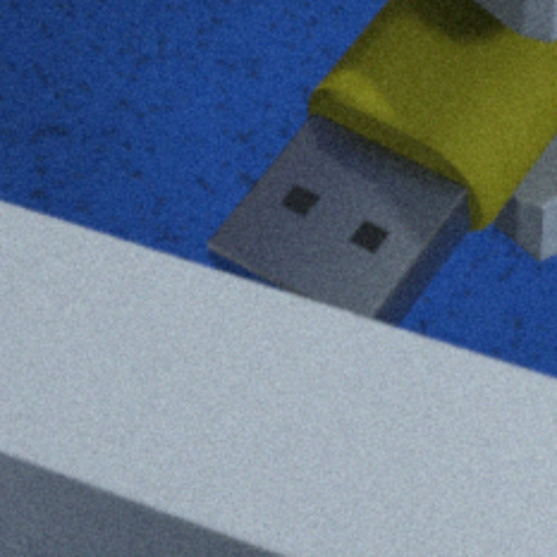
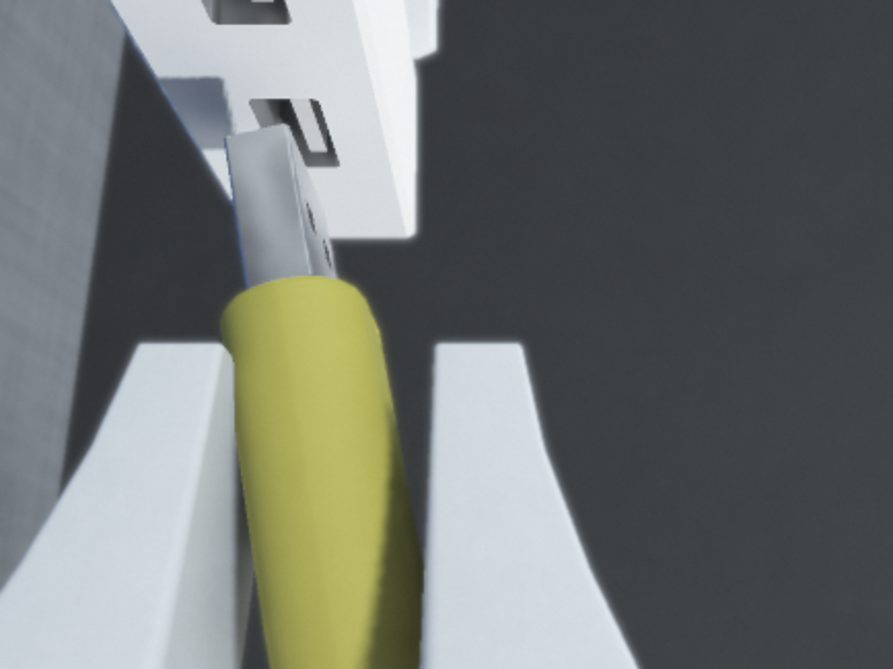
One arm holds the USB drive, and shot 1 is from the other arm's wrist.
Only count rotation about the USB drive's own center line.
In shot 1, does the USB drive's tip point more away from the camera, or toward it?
Toward
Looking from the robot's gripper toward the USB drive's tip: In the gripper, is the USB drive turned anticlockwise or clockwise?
Anticlockwise
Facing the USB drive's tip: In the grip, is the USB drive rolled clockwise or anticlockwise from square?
Clockwise
